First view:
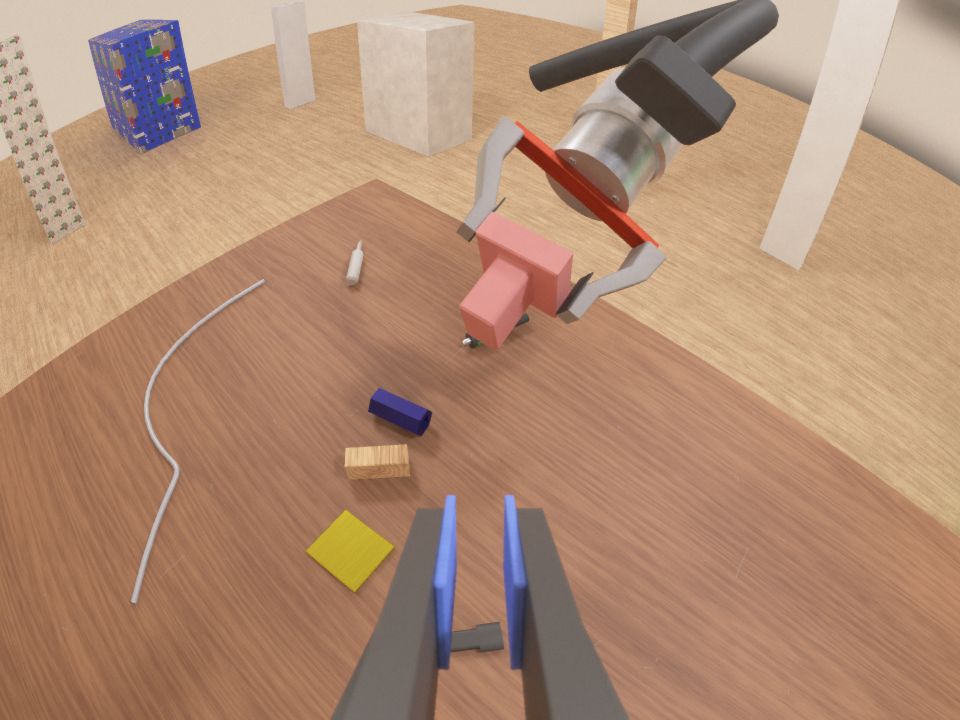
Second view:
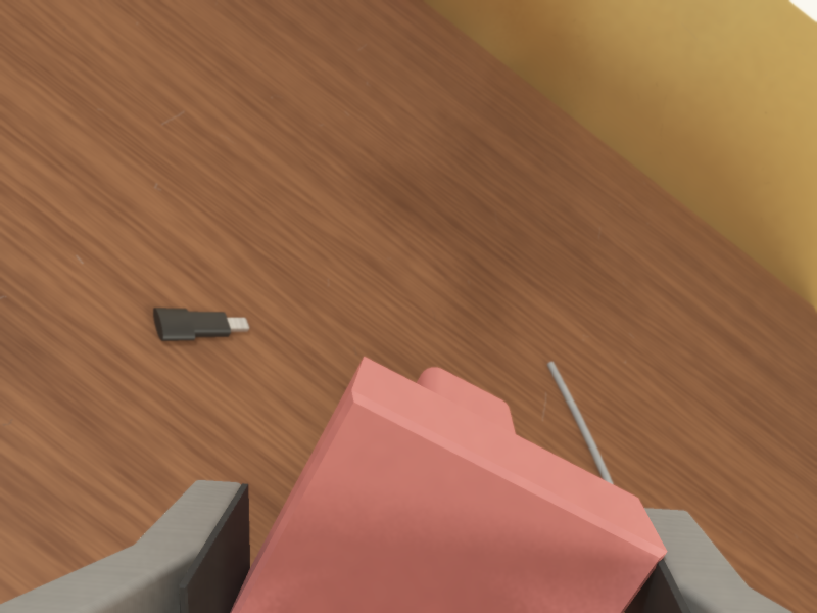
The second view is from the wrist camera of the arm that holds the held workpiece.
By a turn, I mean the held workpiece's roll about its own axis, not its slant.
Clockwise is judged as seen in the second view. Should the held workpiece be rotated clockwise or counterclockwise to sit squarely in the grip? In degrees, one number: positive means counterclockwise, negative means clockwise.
26

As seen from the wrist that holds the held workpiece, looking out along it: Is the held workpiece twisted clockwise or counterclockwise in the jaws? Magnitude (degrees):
26° clockwise

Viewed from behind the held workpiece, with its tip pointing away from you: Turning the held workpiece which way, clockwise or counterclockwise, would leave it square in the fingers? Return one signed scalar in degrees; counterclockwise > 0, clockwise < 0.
26

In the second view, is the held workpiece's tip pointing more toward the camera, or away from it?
away
